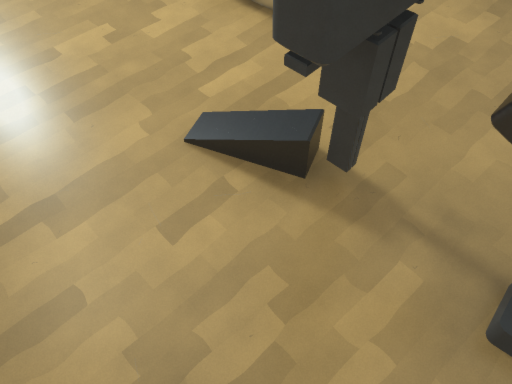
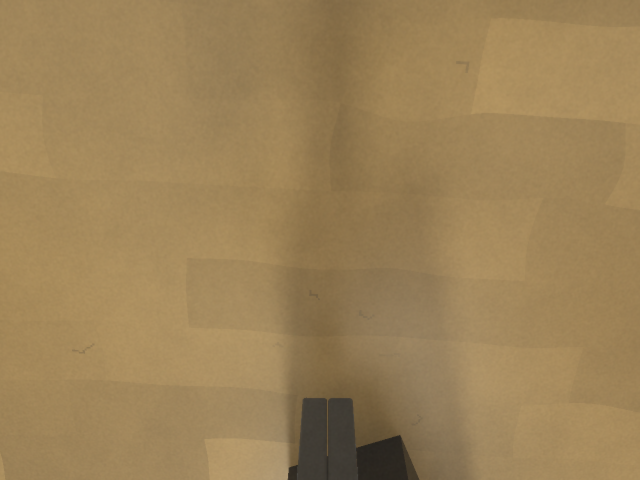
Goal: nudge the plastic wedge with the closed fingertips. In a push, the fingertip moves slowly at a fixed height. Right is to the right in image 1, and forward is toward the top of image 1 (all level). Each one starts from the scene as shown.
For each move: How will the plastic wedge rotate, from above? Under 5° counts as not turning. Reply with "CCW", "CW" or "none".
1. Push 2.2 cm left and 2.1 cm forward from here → CCW
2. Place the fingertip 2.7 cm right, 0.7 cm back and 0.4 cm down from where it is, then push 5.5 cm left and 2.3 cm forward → none
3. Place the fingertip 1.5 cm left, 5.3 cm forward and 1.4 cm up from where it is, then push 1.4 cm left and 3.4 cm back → CW
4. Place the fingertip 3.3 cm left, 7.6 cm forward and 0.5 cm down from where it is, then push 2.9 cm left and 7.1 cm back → CCW
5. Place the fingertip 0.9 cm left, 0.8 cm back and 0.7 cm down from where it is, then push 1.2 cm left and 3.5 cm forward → CCW
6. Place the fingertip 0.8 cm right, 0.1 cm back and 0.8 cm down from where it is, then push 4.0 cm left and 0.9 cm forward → CW
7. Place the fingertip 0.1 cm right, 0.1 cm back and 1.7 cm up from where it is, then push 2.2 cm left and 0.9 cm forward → none
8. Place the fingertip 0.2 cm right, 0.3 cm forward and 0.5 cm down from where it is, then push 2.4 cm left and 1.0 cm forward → none
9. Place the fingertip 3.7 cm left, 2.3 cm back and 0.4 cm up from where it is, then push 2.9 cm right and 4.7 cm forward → CCW
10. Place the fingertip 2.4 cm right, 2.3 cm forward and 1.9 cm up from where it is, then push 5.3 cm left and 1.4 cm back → CW
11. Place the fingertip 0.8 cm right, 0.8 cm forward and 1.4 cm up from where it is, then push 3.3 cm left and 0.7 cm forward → none
